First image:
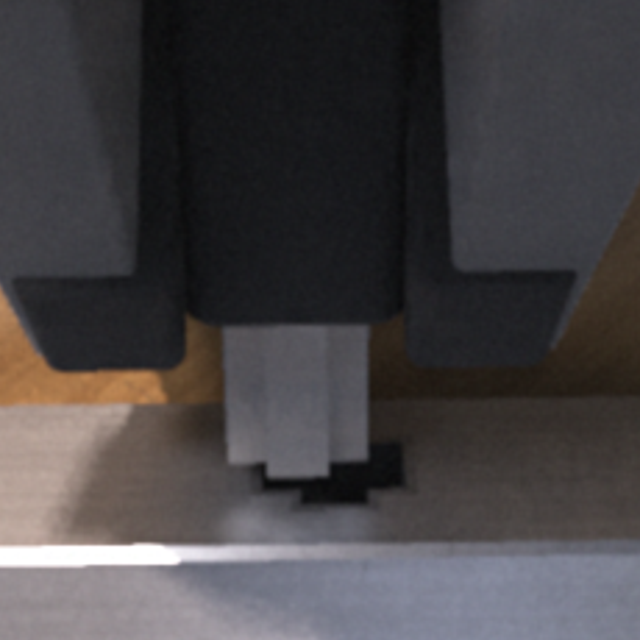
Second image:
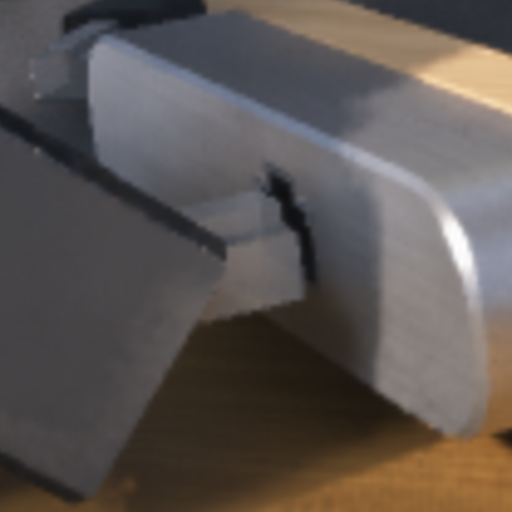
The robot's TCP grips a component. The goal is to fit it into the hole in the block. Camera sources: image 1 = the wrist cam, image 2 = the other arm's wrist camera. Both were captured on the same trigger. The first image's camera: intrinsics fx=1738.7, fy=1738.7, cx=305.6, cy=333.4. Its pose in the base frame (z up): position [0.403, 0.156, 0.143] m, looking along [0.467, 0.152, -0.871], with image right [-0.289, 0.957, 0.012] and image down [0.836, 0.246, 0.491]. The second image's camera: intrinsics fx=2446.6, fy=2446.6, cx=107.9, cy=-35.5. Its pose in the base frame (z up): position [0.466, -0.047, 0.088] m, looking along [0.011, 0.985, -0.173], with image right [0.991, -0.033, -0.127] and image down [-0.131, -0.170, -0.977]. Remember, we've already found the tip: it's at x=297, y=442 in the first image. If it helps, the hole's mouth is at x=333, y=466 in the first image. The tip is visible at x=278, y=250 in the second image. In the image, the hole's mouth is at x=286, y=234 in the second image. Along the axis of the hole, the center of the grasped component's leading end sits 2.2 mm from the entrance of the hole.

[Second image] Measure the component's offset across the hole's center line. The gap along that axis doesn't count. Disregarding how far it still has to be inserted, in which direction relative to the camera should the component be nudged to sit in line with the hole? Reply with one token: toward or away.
away

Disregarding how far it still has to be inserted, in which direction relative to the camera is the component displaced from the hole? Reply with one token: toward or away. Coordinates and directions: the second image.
toward

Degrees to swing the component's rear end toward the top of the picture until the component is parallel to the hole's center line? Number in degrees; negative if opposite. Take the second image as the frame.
0

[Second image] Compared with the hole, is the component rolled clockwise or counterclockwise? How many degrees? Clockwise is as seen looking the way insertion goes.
0 degrees
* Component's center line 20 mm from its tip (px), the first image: x=294, y=231
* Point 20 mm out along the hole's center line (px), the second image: x=94, y=278
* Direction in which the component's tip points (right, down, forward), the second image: [0.94, -0.18, 0.30]
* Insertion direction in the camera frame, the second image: [0.94, -0.18, 0.30]
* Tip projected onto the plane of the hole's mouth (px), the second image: x=299, y=245
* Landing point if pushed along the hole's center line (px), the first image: x=297, y=464
